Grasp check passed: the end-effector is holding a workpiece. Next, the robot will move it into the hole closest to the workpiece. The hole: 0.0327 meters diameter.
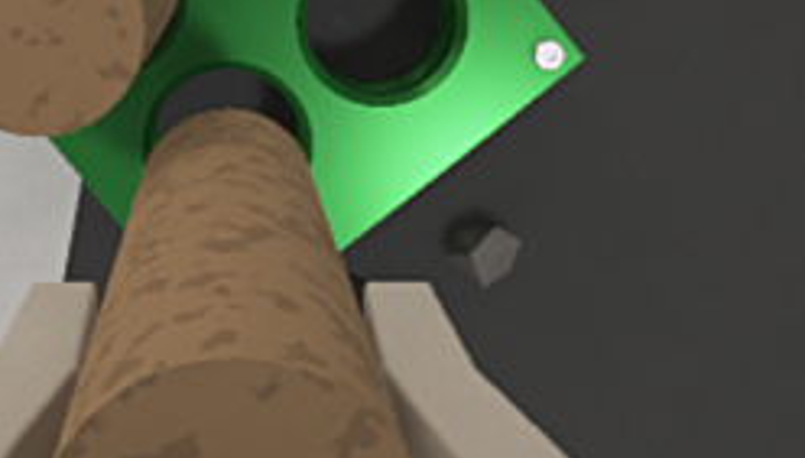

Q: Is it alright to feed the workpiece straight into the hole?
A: Yes. It's lined up and straight, so slide it straight in.
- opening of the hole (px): x=227, y=146
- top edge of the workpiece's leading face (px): x=227, y=109
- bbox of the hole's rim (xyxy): [151, 70, 304, 220]
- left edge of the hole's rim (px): x=151, y=146
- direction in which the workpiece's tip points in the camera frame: [-0.01, -0.11, 0.99]
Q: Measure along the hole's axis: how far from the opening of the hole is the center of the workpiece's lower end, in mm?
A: Hard to tell when looking along the axis: probably 22 to 47 mm. A side view would help.
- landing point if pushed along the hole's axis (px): x=228, y=146
